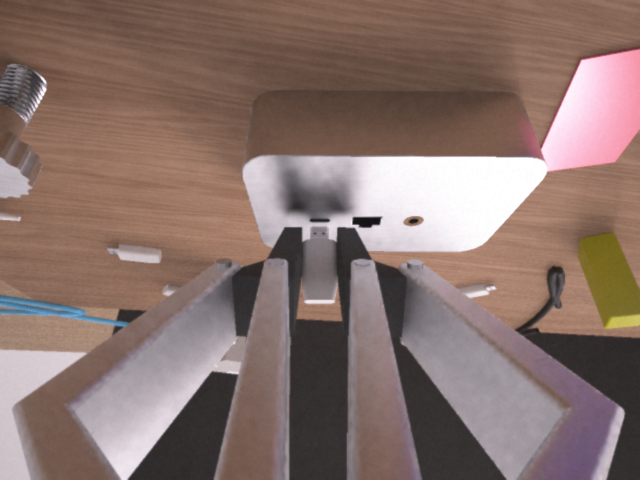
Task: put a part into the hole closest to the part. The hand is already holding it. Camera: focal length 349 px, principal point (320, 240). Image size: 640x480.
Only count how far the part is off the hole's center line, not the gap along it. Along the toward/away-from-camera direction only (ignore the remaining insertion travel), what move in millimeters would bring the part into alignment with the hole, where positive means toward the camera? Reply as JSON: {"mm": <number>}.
{"mm": 3.1}
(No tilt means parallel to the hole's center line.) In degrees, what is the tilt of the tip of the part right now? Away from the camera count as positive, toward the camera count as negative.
-5.6°
